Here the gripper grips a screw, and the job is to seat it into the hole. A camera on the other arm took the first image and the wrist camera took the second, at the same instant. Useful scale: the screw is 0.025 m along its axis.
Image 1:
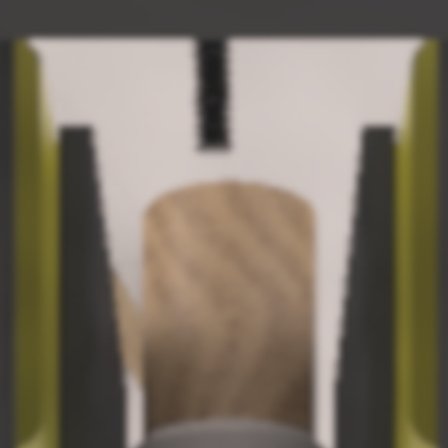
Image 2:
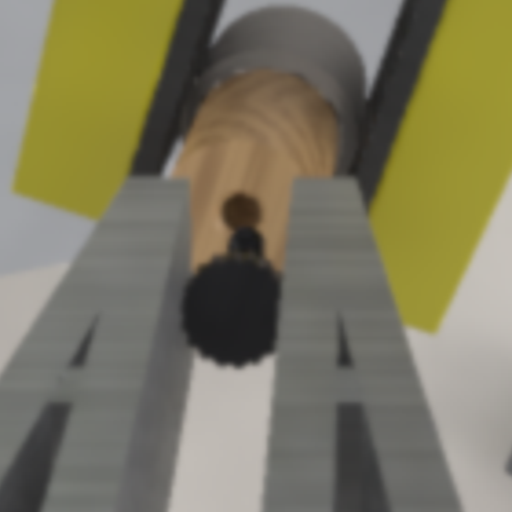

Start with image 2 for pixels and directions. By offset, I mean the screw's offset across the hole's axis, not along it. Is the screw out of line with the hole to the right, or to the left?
right
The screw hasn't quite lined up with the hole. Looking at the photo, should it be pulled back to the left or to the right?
It should be pulled back to the left.
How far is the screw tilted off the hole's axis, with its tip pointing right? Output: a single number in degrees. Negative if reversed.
-1
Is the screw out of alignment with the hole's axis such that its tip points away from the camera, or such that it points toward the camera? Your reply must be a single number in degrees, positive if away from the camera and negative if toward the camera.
+17
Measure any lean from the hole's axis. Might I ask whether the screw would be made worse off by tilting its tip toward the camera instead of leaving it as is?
No
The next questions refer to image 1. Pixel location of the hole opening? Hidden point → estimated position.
(229, 220)
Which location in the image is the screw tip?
(213, 151)
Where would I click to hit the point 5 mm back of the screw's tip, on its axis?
(212, 75)
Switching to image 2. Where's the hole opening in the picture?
(240, 216)
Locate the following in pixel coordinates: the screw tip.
(246, 243)
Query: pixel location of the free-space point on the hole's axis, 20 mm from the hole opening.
(199, 336)
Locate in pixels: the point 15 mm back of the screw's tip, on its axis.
(240, 281)
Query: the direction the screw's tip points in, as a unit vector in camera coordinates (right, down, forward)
[-0.04, -0.02, 1.00]
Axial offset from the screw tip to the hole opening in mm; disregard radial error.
4.9 mm
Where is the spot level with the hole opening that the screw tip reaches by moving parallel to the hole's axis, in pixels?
(255, 217)
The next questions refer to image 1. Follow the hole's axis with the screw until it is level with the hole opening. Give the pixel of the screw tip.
(213, 218)
